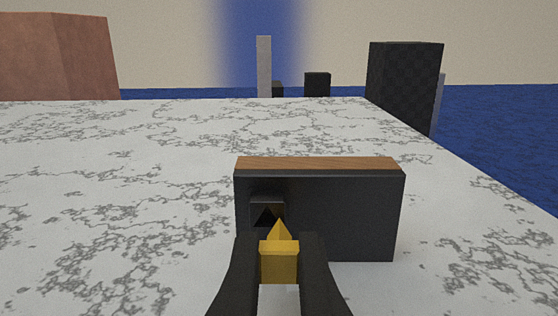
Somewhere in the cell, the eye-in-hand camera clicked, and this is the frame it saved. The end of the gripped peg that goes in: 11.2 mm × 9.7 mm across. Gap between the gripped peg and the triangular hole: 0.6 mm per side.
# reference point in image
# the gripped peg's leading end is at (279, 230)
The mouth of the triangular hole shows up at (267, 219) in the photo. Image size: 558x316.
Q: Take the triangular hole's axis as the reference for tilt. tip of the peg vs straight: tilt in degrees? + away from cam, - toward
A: +2°

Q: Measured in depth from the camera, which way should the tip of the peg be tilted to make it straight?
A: Toward the camera

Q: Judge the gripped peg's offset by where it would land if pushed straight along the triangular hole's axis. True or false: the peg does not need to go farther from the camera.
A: True

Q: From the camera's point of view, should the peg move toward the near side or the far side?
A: Toward the near side.
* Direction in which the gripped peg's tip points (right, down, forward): [0.01, -0.33, 0.94]
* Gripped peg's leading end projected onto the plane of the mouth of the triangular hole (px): (279, 225)
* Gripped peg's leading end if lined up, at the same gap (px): (266, 224)
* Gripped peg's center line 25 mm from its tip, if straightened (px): (279, 267)
